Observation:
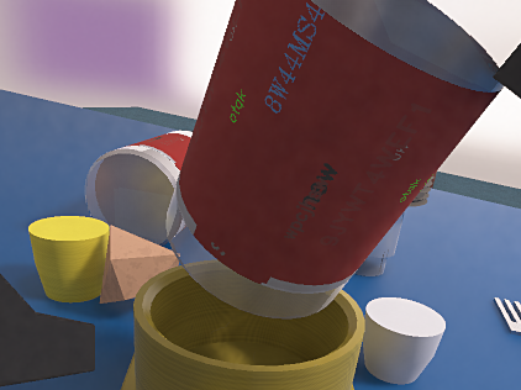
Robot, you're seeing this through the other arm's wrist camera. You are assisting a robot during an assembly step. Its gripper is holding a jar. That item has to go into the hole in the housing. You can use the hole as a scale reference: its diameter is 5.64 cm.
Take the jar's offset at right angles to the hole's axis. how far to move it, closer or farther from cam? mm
closer, 12 mm
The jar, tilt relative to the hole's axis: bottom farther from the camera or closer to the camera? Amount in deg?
21.7° farther
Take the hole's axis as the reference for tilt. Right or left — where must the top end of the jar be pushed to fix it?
It must be pushed to the left.
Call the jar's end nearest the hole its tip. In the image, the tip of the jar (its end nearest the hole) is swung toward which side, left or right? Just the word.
left
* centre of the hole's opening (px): (252, 303)
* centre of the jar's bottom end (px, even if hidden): (257, 246)
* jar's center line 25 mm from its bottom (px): (292, 182)
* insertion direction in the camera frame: [-0.13, 0.89, 0.44]
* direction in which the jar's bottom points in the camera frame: [-0.41, 0.60, 0.69]
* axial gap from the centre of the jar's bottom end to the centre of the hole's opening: 13 mm
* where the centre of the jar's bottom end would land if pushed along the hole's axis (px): (253, 285)
